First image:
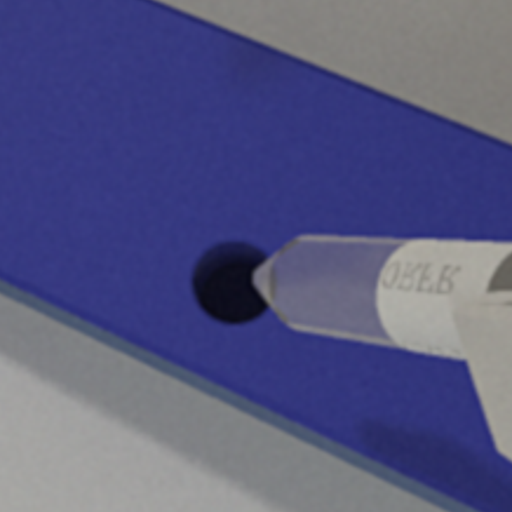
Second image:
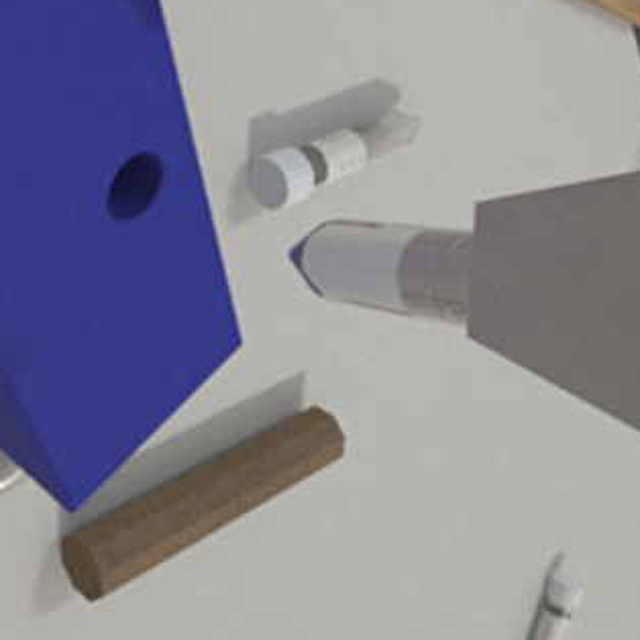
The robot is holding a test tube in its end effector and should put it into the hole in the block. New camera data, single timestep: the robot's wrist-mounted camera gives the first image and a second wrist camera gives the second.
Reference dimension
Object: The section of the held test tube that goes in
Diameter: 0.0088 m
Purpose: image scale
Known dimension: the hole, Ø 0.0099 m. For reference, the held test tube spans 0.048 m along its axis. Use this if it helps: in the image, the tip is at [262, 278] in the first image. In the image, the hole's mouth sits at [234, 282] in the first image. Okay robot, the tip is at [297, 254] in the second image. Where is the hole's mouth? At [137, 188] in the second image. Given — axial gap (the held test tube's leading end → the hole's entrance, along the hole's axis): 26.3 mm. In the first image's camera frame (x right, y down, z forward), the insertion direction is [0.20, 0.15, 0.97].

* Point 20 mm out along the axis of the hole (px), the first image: [230, 261]
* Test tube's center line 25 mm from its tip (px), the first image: [437, 297]
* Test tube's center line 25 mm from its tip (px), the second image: [449, 276]
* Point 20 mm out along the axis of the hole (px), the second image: [253, 256]
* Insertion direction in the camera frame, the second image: [-0.66, -0.40, 0.64]
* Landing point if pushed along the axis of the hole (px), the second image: [135, 163]
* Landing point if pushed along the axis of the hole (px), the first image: [262, 302]
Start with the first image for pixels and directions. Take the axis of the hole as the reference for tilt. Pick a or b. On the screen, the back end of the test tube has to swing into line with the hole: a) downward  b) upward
b
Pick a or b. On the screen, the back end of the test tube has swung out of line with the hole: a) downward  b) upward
a
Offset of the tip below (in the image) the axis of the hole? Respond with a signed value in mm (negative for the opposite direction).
2.5
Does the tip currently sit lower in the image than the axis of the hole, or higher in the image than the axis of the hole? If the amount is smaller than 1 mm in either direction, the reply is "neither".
Lower
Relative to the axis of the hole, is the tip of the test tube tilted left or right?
Left
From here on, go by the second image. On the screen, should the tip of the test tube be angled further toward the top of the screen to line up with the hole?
Yes
